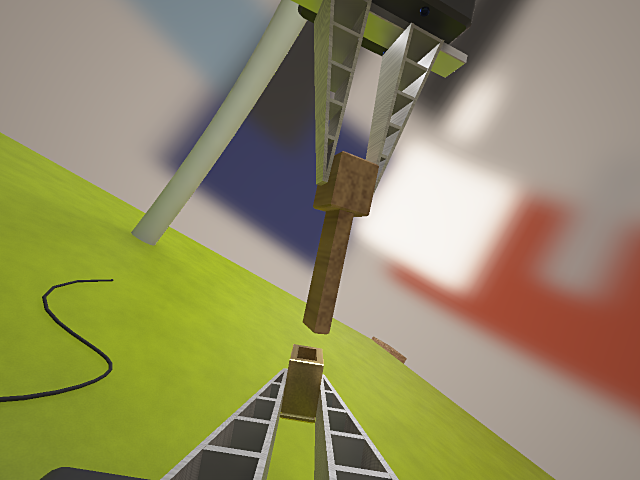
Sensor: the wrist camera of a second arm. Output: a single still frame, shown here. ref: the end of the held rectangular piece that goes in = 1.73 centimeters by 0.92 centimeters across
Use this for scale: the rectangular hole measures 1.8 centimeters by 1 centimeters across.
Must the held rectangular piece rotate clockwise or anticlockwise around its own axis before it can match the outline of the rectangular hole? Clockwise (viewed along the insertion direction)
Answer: clockwise
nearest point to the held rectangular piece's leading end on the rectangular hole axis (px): [310, 332]

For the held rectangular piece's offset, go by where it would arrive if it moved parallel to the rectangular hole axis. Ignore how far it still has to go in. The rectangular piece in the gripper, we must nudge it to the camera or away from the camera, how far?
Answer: To the camera, 9.0 mm.

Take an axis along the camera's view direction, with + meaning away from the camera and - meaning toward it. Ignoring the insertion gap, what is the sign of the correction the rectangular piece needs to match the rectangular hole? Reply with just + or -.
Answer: -
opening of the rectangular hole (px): [307, 353]
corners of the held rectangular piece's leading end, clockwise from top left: [304, 324], [315, 325], [326, 334], [314, 333]

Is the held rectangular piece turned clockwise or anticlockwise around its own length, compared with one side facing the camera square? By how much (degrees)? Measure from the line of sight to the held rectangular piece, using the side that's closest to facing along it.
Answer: anticlockwise, 27°
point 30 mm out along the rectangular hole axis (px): [316, 296]
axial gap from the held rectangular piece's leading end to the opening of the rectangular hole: 10.8 mm
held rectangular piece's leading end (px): [315, 329]
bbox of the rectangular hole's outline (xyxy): [297, 346, 316, 361]
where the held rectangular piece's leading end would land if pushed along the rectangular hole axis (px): [311, 348]

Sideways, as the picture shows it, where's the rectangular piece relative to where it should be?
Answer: Too far right

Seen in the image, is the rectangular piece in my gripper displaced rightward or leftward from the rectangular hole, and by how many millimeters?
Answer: Rightward, 2.0 mm
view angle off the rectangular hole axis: 72°
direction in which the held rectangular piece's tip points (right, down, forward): [-0.21, 0.98, -0.05]
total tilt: 3°
